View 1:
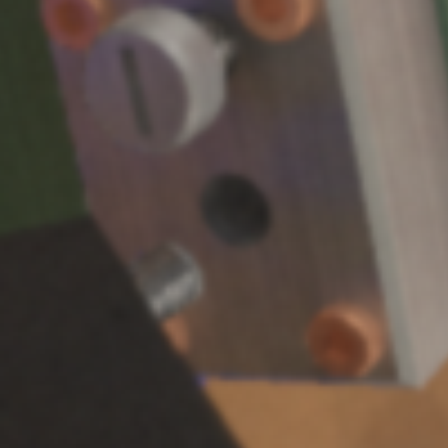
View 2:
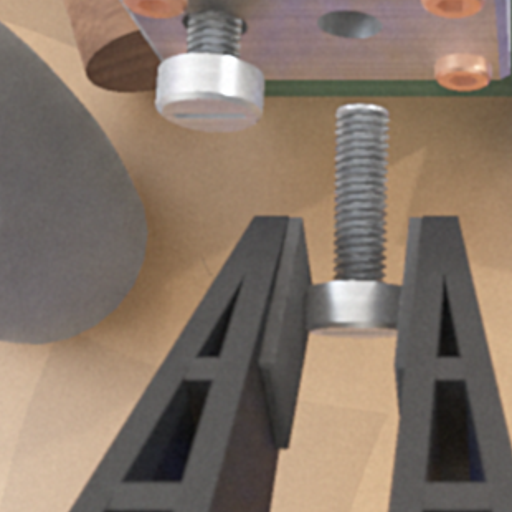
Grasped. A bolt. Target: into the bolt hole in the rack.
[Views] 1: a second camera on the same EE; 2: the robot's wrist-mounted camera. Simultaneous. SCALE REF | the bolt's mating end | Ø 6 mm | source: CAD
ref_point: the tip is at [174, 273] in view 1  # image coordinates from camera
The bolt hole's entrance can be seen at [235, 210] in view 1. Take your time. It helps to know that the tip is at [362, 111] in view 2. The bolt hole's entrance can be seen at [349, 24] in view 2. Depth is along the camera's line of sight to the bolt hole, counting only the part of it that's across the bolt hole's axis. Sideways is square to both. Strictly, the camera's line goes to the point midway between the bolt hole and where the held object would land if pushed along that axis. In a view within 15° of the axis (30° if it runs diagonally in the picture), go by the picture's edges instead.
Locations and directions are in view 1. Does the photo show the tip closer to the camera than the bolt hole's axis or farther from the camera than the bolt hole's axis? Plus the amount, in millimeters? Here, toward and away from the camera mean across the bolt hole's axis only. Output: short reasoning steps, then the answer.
View 1: tip at [174, 273], bolt hole at [235, 210]
View 2: tip at [362, 111], bolt hole at [349, 24]
Let g be the gap along the axis, d the offset away from view 1's camera, and s the offset downward in view 1
s ≈ 0.9 mm
In view 1 it looks 7.4 mm out along the axis: 0.61 g + 0.79 d = 7.4
In view 2 it looks 9.3 mm out along the axis: 0.91 g + 0.31 d - 0.28 s = 9.3
Solving: g = 9.9 mm, d = 1.7 mm
Answer: Farther, 1.7 mm
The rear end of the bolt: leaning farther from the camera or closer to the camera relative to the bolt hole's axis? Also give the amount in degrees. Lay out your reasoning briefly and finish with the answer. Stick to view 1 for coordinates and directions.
If it were straight, the bolt would be seen about 40° from end-on
It's seen about 44° from end-on
Its rear end leans 44 - 40 = 4° farther from the camera, so its tip points closer to the camera
Answer: Farther, 4 degrees
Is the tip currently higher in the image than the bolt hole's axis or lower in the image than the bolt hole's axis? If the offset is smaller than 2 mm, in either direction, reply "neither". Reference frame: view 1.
neither
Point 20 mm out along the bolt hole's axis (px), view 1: [117, 306]
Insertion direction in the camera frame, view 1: [0.55, -0.31, 0.78]
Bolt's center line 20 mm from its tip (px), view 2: [359, 291]
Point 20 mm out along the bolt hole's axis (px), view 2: [343, 196]
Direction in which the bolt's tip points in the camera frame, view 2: [0.00, -0.99, 0.15]
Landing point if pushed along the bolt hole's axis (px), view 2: [365, 28]
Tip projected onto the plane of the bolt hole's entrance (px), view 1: [230, 227]
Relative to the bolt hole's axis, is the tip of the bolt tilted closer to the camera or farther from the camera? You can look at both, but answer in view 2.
Closer
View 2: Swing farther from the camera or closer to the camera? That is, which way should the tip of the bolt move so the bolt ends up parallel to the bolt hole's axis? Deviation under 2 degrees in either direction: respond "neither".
Farther
